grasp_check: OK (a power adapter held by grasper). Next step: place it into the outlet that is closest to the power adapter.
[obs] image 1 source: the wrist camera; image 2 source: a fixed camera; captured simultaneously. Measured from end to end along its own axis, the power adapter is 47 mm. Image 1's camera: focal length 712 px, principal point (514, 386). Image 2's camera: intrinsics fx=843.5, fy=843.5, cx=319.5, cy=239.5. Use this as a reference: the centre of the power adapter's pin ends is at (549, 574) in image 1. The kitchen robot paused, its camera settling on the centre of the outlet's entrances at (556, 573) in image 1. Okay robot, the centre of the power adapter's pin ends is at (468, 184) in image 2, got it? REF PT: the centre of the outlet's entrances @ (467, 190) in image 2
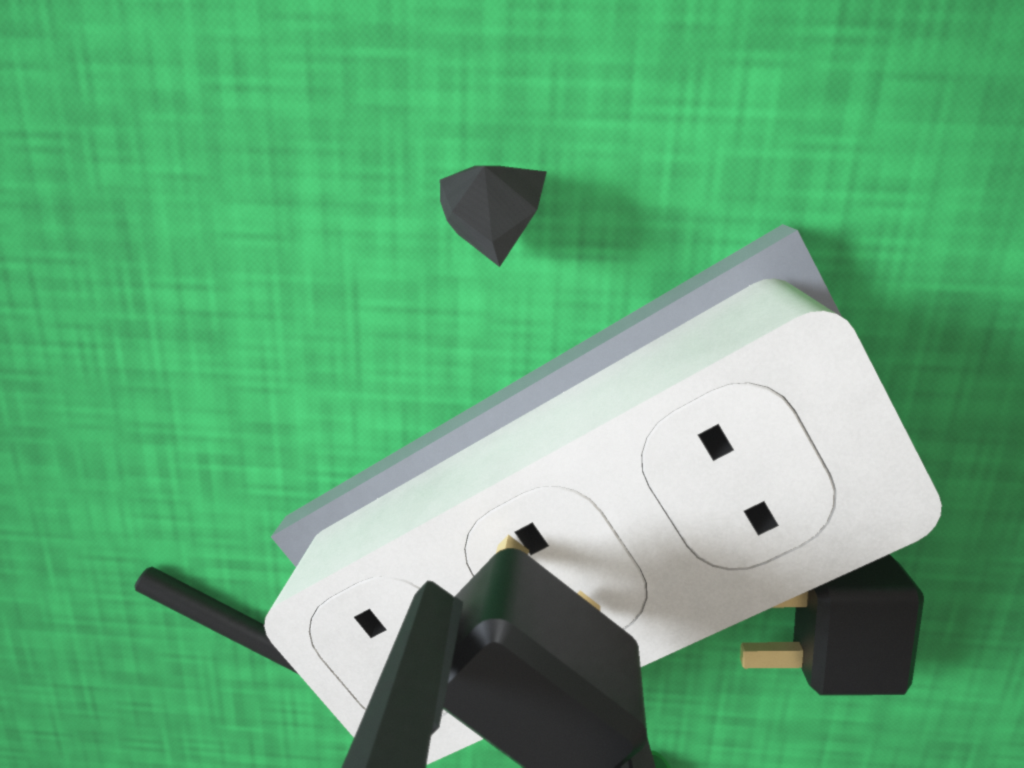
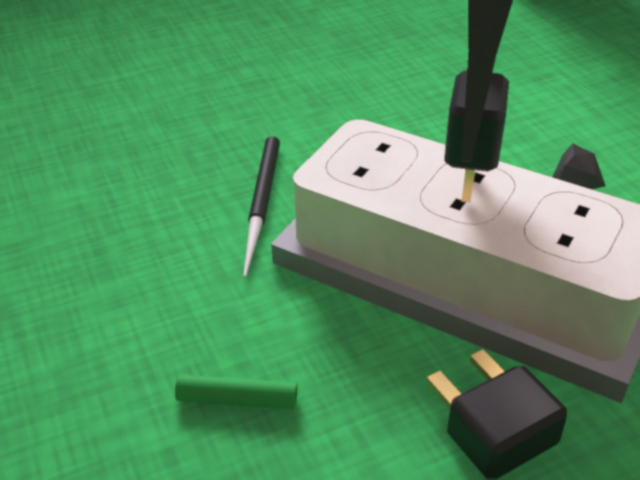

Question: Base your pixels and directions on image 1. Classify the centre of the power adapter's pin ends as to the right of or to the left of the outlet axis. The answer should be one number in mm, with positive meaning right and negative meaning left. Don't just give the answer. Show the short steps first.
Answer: Leading end at (549, 574), outlet at (556, 573)
Gap along the axis ≈ 2.2 mm
Pushed straight in, it lands at (549, 569)
Its miss has a component of 6.6 px left
Scale that way ≈ 4.18 px/mm
Offset = 6.6 / 4.18 = 1.6 mm
Answer: -1.6

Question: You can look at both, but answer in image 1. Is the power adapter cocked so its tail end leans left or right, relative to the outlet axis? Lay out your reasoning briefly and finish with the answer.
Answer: Leading end at (549, 574)
30 mm back along its center line: (540, 658)
If it were straight, that would be at (546, 662)
The difference has a component of 6.0 px left
At about 5.09 px/mm, that's 6.0 / 5.09 = 1.2 mm
Its tail end leans asin(1.2 / 30) = 2° that way, so its leading end points right
Answer: Left

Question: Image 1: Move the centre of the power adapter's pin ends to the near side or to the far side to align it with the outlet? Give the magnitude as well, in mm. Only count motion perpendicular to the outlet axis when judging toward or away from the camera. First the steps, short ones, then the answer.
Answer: Image 1: leading end at (549, 574), outlet at (556, 573)
Image 2: leading end at (468, 184), outlet at (467, 190)
Let g be the gap along the axis, d the offset away from image 1's camera, and s the offset to the right in image 1
s ≈ -1.6 mm
In image 1 it looks 0.3 mm out along the axis: 0.56 g + 0.83 d + 0.01 s = 0.3
In image 2 it looks 2.9 mm out along the axis: 0.79 g - 0.38 d - 0.48 s = 2.9
Solving: g = 2.2 mm, d = -1.1 mm
Answer: 1.1 mm to the far side

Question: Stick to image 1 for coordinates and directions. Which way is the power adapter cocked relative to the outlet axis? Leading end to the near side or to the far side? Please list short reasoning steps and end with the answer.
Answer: If it were straight, the power adapter would be seen about 34° from end-on
It's seen about 32° from end-on
Its tail end leans 34 - 32 = 2° to the near side, so its leading end points to the far side
Answer: Far side

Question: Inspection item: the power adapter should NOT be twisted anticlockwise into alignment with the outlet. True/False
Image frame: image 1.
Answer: True

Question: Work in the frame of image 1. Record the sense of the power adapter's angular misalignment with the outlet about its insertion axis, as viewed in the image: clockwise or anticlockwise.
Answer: anticlockwise
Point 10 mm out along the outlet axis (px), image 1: (555, 599)
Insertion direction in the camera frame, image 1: [0.06, -0.33, 0.94]
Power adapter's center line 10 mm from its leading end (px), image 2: (470, 165)
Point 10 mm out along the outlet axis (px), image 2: (470, 172)
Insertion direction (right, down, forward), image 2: [0.02, 0.75, 0.66]
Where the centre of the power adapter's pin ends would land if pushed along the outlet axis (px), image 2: (467, 188)

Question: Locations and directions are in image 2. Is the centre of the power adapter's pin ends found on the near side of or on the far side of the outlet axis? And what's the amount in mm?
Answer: 1.9 mm to the far side

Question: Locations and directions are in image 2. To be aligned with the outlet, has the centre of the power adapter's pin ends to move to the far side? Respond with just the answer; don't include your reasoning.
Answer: No
